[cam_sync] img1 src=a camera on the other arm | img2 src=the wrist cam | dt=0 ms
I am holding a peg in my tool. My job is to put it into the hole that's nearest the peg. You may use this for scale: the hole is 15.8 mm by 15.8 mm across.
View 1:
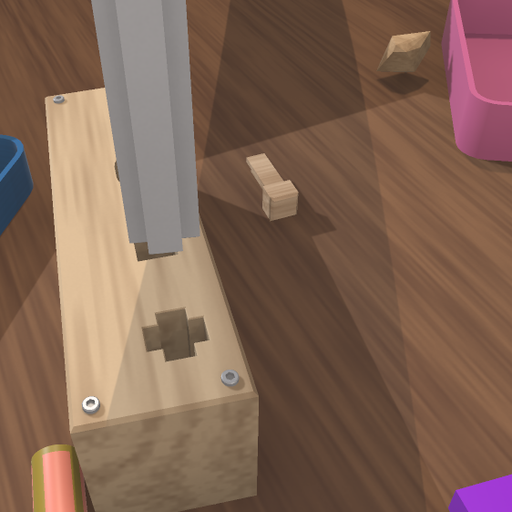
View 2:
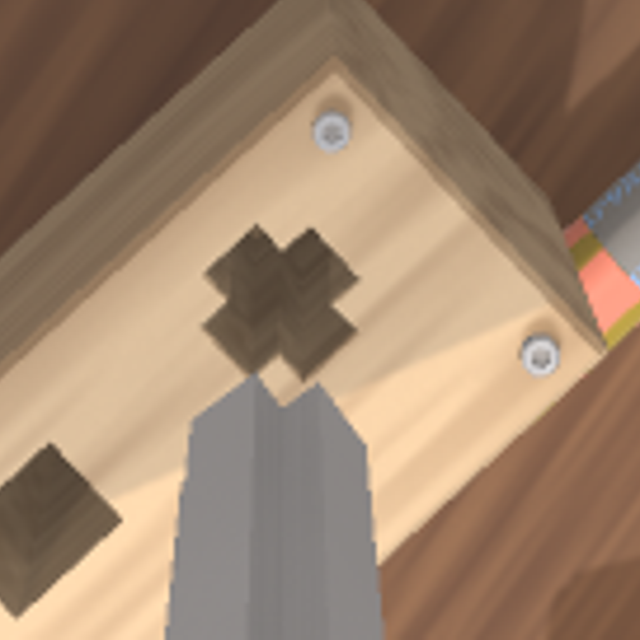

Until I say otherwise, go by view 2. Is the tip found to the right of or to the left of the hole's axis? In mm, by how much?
left, 0.5 mm
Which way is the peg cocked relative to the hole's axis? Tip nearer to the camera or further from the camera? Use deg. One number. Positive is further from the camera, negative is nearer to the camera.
0
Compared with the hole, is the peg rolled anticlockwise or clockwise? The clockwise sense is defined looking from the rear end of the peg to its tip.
clockwise
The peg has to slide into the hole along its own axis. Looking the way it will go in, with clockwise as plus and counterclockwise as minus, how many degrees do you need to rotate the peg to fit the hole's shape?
-6°
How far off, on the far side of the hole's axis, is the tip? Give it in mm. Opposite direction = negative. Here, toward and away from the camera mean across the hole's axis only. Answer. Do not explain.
0.6
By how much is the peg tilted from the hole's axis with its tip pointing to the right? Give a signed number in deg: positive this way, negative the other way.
0
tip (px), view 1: (164, 231)
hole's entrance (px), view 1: (175, 333)
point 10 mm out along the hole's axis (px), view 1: (173, 306)
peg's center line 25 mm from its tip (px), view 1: (153, 136)
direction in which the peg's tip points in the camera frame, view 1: [0.07, 0.73, 0.67]
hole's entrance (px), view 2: (280, 302)
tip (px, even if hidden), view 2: (273, 459)
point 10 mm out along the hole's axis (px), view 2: (280, 341)
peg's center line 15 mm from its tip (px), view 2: (273, 547)
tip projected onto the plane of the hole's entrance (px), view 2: (275, 308)
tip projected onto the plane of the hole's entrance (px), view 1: (175, 331)
